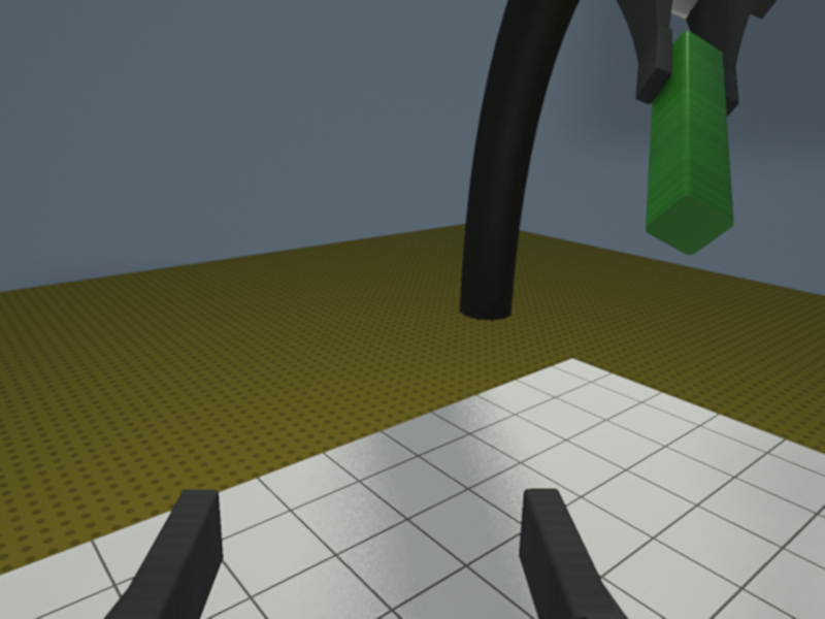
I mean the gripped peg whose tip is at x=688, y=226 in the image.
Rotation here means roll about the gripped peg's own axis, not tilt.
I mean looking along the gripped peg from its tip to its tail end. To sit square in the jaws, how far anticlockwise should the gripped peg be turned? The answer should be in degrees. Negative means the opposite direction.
9
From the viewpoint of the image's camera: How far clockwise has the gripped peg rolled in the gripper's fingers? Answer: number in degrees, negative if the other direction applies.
9
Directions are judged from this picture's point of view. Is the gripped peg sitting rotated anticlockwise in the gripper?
No
